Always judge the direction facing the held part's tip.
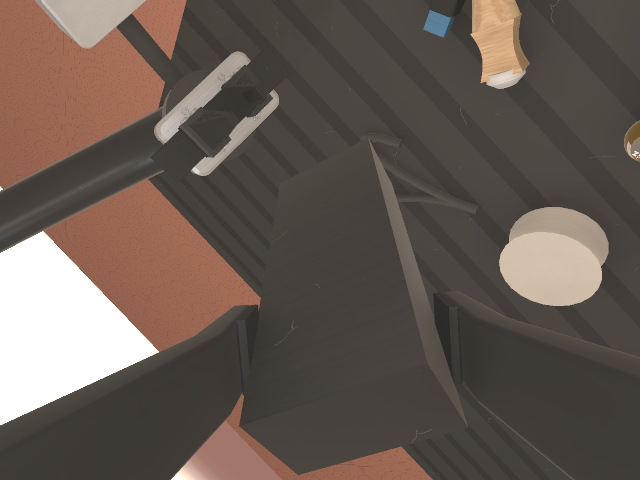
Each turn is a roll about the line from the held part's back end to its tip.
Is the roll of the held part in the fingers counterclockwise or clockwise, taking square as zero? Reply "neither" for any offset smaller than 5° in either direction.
Clockwise
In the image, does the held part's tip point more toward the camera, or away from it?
Away
